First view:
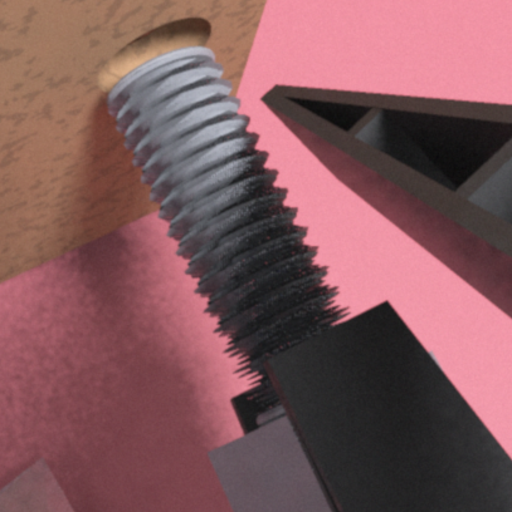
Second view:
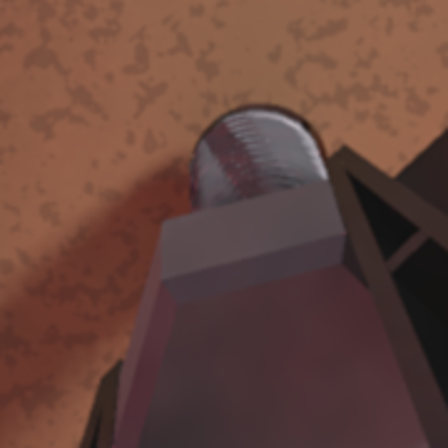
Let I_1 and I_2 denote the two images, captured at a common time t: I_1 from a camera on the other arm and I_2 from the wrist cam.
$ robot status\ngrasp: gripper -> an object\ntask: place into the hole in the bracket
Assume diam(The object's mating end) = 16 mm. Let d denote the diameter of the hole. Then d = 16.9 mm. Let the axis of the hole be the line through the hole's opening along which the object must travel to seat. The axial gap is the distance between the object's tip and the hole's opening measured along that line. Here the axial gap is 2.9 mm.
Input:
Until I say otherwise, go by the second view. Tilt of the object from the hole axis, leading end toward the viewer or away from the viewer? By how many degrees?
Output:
away, 1°
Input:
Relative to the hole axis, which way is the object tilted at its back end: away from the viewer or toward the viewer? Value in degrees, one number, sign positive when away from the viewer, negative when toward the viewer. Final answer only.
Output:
-1
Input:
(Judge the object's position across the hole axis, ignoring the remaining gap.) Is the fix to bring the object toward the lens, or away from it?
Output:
Away from the lens, 0.8 mm.
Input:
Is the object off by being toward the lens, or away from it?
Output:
Toward the lens, 0.8 mm.
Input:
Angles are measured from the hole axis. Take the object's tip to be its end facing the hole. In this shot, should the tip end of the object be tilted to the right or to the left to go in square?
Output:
It should be tilted to the left.
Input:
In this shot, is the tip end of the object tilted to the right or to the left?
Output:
It's tilted to the right.
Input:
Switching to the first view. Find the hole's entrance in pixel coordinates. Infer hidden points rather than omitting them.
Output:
(154, 56)
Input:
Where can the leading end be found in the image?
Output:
(158, 77)
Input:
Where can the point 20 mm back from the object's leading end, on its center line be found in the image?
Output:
(227, 214)
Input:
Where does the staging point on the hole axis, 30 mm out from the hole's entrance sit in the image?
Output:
(271, 258)
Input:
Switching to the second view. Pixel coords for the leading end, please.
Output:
(256, 174)
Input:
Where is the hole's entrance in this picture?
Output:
(259, 171)
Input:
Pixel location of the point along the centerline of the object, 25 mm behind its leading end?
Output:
(269, 253)
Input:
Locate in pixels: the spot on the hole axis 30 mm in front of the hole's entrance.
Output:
(291, 269)
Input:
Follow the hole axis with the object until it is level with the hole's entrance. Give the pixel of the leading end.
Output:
(254, 166)
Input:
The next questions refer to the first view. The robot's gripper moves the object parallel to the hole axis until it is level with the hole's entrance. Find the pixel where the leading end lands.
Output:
(148, 59)
